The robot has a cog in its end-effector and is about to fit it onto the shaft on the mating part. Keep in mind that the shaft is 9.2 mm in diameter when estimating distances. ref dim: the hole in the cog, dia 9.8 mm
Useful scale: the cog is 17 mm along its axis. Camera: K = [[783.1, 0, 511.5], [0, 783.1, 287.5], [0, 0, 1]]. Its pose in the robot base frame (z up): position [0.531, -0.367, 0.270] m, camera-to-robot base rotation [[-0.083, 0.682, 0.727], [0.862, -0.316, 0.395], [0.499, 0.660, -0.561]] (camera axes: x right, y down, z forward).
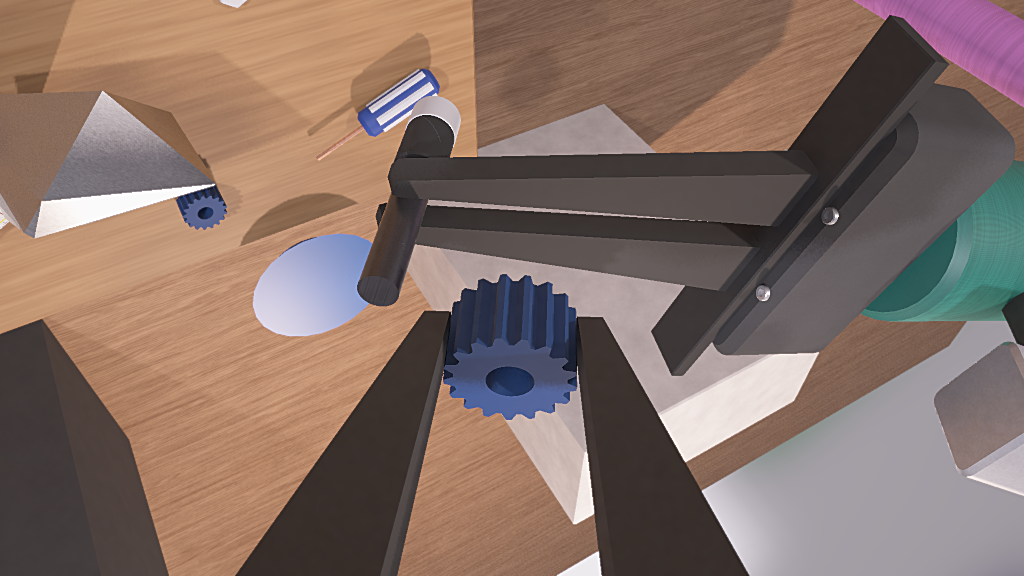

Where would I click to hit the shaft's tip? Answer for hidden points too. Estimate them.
[377, 291]
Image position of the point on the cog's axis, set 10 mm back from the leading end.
[511, 354]
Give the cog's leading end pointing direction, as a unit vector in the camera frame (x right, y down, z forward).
[0.05, -0.73, 0.69]
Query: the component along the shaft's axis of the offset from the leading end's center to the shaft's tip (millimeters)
1.1
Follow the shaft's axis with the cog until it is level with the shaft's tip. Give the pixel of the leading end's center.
[514, 314]
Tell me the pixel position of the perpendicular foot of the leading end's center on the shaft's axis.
[376, 295]
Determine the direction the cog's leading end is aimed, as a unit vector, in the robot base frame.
[0.00, 0.54, -0.84]
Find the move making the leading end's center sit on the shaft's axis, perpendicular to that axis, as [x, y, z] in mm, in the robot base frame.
[-1.0, -23.8, -17.8]
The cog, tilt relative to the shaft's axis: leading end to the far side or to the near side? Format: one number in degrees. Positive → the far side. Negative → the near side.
-1
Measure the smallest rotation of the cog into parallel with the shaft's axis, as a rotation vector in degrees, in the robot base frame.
[4, -2, -1]
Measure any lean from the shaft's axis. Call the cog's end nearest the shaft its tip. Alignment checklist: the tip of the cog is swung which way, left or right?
left
